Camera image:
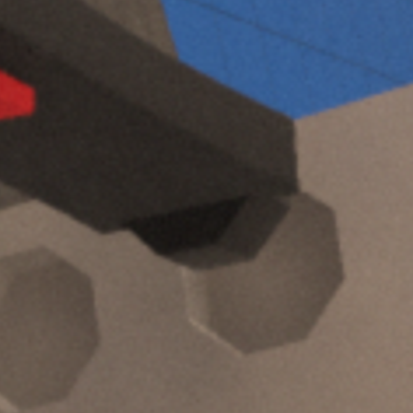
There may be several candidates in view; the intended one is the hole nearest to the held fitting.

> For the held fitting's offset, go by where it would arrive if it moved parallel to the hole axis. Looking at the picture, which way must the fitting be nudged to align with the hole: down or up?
Down
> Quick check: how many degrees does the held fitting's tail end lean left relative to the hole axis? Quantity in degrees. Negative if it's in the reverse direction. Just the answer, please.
+4.1
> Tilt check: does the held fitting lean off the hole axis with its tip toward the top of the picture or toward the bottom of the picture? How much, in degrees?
1.5 degrees up
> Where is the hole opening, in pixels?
(260, 266)
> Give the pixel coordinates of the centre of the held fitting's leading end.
(223, 192)
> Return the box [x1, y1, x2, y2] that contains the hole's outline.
[180, 178, 342, 353]
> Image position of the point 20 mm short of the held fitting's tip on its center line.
(145, 152)
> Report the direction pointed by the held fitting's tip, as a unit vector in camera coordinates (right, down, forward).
[0.46, 0.00, 0.89]
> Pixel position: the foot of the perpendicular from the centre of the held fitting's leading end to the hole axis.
(236, 251)
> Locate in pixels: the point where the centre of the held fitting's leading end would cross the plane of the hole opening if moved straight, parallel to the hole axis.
(247, 209)
